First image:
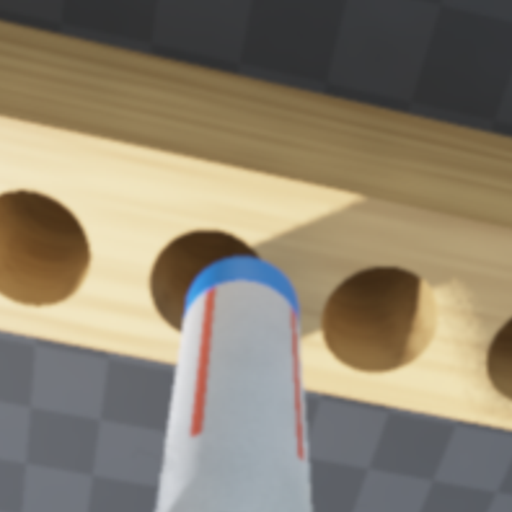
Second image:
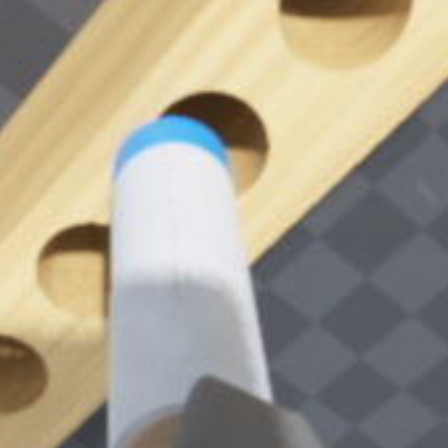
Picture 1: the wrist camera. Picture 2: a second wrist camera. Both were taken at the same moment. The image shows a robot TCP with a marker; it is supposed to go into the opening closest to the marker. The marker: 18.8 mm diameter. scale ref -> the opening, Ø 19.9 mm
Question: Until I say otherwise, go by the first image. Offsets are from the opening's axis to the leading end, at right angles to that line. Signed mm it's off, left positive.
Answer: -6 mm
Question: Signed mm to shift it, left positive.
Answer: 6 mm
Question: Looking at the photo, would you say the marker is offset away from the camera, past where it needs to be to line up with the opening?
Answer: Yes
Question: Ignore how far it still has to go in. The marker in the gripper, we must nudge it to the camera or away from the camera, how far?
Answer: To the camera, 3 mm.
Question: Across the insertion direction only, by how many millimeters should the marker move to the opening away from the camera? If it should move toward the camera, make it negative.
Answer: -3 mm
